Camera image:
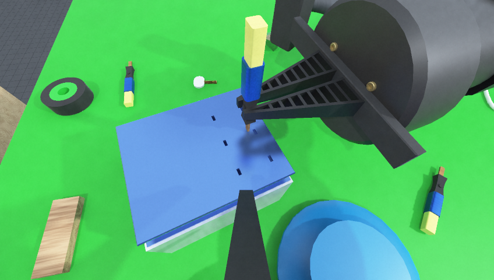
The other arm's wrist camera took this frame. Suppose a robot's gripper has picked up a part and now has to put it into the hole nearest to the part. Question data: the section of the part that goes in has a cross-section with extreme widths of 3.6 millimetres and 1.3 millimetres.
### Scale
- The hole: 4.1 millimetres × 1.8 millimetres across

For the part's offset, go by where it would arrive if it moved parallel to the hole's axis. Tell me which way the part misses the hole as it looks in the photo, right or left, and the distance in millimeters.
Left, 4.9 millimeters
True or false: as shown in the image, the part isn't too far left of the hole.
False
